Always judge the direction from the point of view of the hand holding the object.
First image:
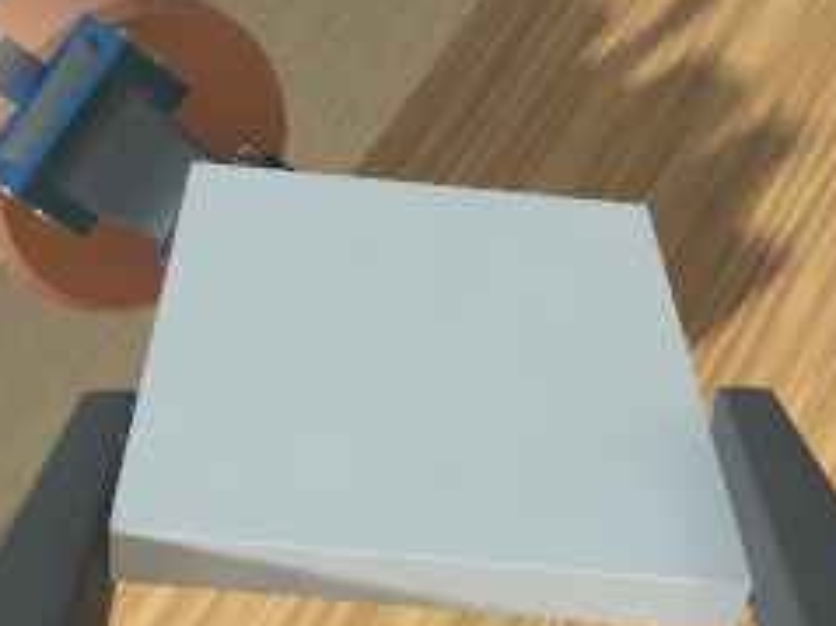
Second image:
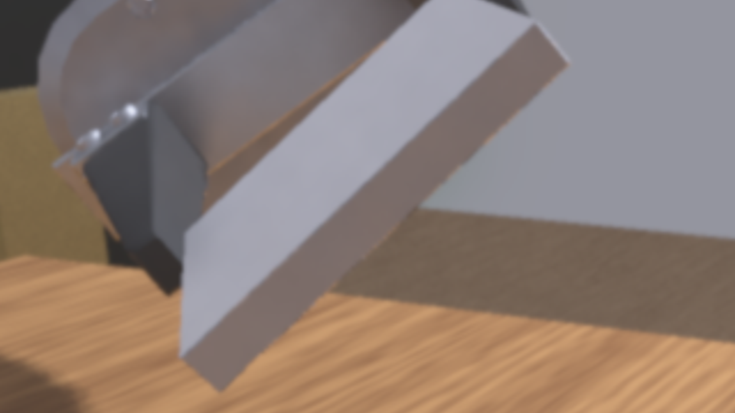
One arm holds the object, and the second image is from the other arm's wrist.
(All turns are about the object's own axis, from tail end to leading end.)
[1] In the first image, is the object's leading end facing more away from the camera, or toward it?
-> away
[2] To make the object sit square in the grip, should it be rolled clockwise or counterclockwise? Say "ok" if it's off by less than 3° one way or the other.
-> counterclockwise
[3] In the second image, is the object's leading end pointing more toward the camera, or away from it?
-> toward
